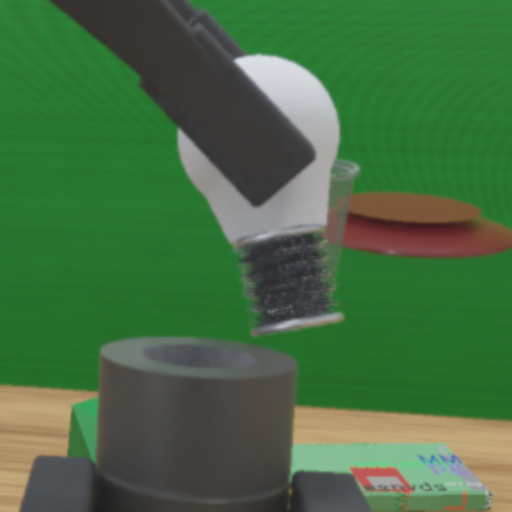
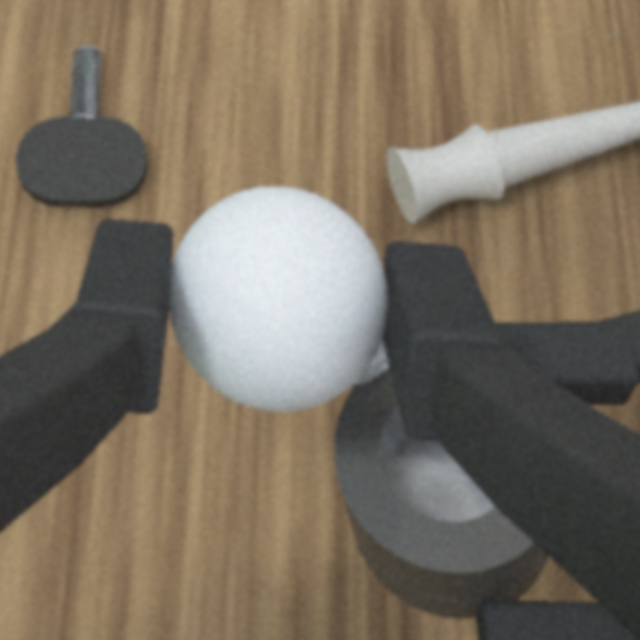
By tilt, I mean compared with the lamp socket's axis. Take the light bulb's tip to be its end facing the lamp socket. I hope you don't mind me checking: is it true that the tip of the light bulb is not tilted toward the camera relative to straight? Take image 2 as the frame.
Yes
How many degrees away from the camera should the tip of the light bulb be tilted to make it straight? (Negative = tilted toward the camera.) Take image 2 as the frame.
-13°
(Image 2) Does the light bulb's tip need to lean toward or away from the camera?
It needs to lean toward the camera.
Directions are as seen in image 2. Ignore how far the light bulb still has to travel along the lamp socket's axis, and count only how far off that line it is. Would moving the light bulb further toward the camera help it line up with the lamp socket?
Yes
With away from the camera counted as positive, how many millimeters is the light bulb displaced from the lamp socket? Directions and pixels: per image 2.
15.1 mm
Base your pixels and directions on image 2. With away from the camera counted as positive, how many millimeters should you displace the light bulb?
-15.1 mm
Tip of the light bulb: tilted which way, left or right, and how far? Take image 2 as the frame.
13° to the right
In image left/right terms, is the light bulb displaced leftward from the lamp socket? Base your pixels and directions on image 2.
Yes
